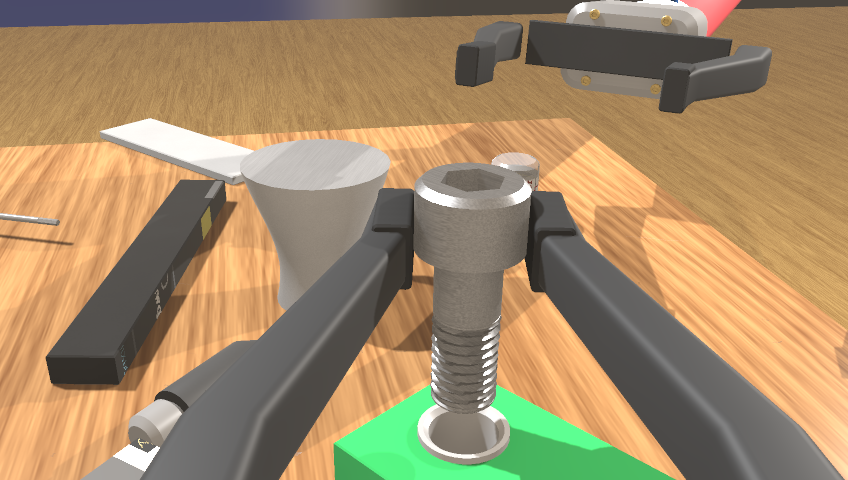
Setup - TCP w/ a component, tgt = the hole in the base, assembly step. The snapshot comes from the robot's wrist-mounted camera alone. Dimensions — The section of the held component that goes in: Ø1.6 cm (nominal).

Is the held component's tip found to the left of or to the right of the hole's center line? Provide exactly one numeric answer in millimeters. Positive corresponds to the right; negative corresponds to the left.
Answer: -0.6
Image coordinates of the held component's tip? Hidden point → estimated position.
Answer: (462, 395)
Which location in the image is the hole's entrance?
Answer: (463, 427)
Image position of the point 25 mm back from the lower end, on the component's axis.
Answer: (467, 304)
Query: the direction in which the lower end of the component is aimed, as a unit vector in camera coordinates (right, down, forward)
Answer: [-0.02, 0.91, 0.42]
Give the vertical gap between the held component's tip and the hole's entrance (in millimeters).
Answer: 9.8
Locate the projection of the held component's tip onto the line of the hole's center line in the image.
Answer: (465, 394)
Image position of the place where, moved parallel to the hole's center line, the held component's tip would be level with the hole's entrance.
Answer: (461, 428)
